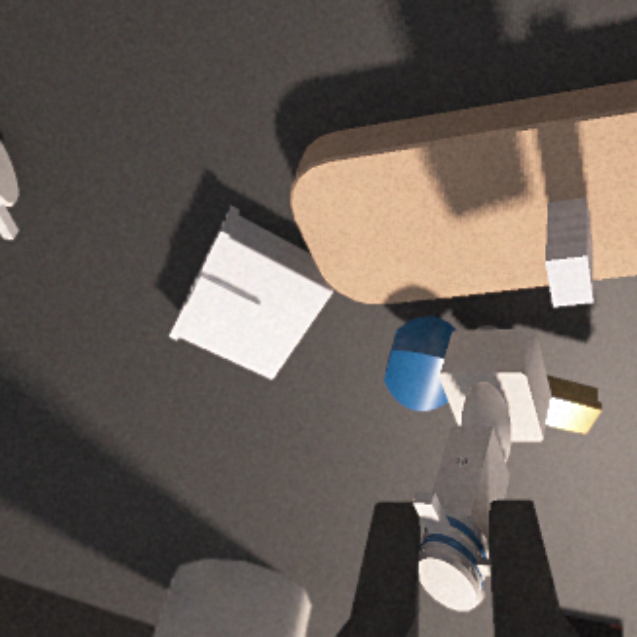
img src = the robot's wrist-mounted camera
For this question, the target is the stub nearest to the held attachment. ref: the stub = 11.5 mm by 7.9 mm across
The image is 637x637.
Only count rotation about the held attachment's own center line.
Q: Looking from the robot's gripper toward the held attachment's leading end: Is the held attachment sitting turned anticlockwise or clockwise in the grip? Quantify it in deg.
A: 15° anticlockwise
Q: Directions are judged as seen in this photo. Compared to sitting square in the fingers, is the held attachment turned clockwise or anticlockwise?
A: Anticlockwise
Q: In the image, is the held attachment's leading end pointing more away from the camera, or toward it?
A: Away
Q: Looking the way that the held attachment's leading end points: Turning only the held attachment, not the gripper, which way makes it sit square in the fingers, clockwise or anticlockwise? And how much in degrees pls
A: 15° clockwise
